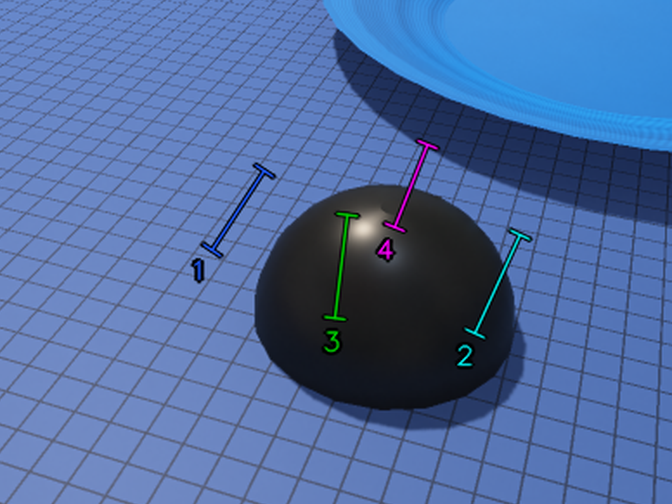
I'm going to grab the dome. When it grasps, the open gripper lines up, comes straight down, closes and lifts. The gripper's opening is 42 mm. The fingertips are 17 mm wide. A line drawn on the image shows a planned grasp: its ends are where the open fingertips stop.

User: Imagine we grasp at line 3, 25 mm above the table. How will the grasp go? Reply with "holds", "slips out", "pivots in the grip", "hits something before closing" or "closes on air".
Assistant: hits something before closing
